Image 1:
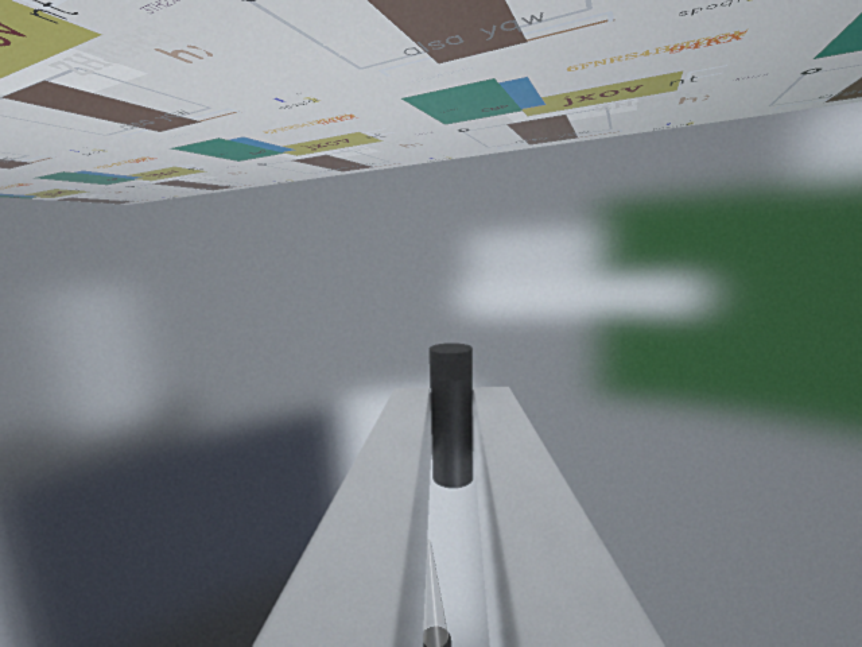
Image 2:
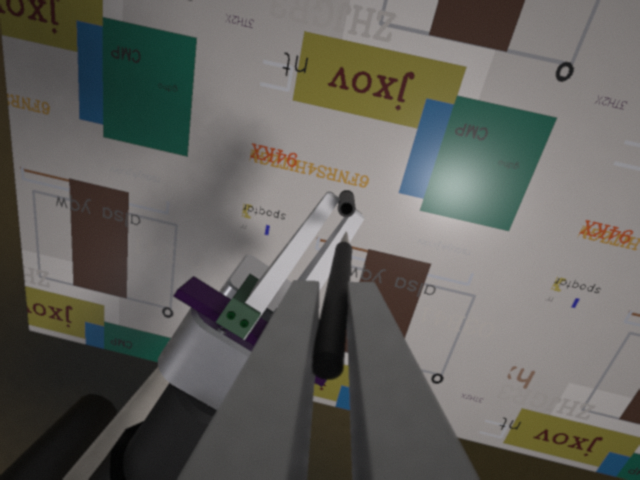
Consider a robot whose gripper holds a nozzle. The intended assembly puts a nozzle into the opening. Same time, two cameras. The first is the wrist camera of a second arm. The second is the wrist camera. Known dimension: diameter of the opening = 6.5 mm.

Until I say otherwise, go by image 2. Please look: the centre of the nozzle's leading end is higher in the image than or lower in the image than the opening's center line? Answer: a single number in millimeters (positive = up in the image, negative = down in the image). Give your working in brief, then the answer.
Tip at [346, 232], opening at [346, 208]
Gap along the axis ≈ 9.9 mm
Pushed straight in, it lands at [346, 226]
Its miss has a component of 18.1 px down in the image
Scale that way ≈ 1.95 px/mm
Offset = 18.1 / 1.95 = 9.3 mm
=> -9.3

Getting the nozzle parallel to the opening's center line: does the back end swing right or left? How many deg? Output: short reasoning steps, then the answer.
Tip at [346, 232]
50 mm back along its center line: [339, 277]
If it were straight, that would be at [346, 278]
The difference has a component of 6.7 px left
At about 3.09 px/mm, that's 6.7 / 3.09 = 2.2 mm
Its back end leans asin(2.2 / 50) = 3° that way, so its tip points right
=> right, 3 degrees

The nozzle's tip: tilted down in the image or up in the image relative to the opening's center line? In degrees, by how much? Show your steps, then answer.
Tip at [346, 232]
50 mm back along its center line: [339, 277]
If it were straight, that would be at [346, 278]
The difference has a component of 0.1 px up in the image
At about 2.81 px/mm, that's 0.1 / 2.81 = 0.0 mm
Its back end leans asin(0.0 / 50) = 0° that way
=> 0 degrees
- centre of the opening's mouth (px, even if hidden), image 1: [453, 477]
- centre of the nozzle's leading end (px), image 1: [428, 541]
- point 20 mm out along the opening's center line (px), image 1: [454, 557]
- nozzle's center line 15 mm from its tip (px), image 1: [432, 605]
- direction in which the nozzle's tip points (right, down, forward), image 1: [-0.06, -0.99, -0.15]
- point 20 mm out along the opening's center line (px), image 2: [346, 218]
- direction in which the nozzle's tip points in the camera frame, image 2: [0.12, -0.31, 0.94]
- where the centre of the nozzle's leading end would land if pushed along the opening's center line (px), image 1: [427, 497]
